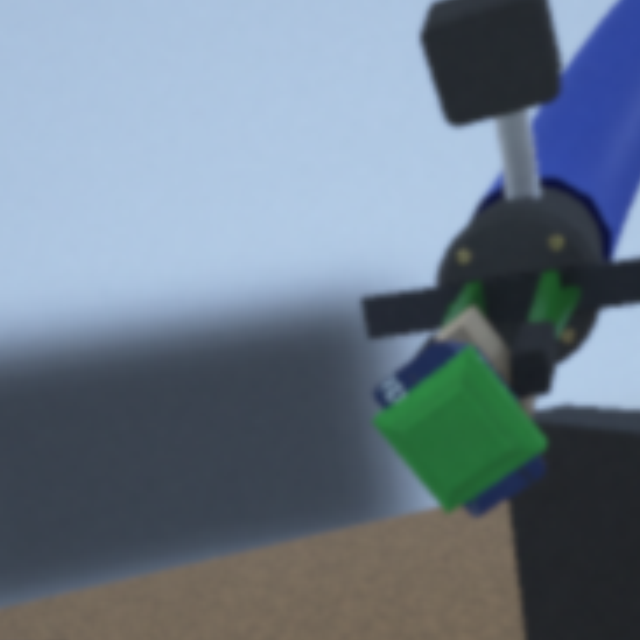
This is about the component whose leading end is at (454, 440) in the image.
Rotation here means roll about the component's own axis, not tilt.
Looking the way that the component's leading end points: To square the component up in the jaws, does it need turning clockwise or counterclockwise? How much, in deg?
counterclockwise, 30°
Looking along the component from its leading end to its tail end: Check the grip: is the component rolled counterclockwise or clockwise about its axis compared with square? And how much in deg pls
counterclockwise, 30°
